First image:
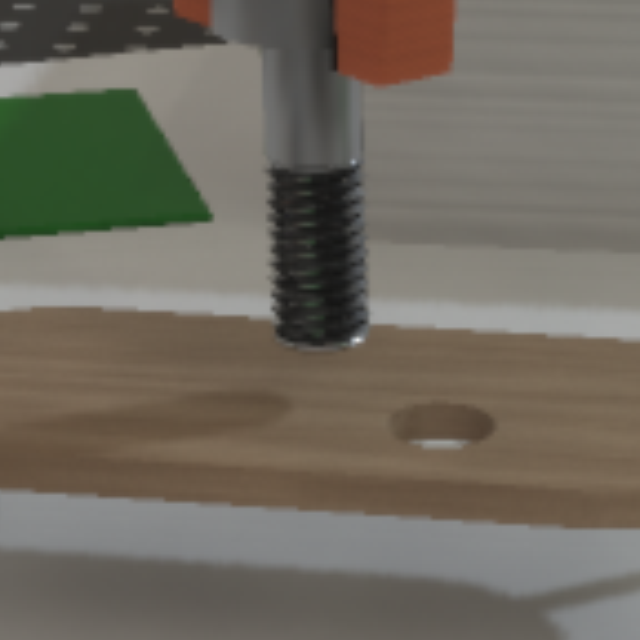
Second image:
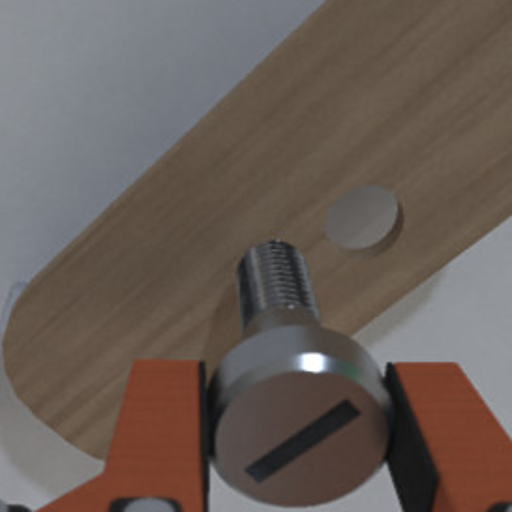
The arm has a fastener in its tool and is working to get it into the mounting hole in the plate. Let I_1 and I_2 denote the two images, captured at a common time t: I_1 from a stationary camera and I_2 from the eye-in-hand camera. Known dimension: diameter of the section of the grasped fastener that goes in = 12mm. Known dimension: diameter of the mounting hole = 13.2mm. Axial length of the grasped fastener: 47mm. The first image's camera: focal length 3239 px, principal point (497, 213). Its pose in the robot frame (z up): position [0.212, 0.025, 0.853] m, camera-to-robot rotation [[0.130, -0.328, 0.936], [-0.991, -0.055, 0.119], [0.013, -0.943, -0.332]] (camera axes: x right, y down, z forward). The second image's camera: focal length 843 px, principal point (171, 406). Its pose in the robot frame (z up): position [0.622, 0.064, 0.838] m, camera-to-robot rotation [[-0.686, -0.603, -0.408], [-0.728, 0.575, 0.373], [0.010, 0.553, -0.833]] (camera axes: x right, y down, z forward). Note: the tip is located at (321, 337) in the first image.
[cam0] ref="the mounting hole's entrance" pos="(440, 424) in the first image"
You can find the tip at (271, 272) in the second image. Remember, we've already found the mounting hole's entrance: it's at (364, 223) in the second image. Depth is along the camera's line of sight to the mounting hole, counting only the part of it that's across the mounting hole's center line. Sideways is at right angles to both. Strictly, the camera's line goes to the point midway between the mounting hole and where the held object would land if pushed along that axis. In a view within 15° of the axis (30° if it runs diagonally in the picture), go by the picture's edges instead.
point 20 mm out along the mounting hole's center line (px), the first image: (441, 265)
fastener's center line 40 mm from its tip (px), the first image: (309, 13)
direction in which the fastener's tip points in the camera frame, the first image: [0.02, 0.95, 0.32]
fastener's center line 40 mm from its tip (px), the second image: (295, 409)
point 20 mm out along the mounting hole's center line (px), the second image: (391, 273)
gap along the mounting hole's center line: 7 mm
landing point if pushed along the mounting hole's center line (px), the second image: (266, 254)
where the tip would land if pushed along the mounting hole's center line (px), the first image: (321, 393)
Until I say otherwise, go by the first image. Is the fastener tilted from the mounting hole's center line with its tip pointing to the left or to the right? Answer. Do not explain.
right
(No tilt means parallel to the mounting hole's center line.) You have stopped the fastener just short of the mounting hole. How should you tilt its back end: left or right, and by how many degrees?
Right, 2°
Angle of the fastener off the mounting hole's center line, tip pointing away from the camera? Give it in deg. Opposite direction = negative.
-1
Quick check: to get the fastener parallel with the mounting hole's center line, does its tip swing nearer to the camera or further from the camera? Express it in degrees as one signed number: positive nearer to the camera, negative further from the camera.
-1
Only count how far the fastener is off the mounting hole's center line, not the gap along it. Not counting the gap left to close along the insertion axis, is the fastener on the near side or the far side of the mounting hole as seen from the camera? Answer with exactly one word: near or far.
far
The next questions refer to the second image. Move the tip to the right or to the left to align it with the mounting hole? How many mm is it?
right, 17 mm
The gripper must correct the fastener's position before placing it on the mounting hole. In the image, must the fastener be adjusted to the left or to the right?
To the right
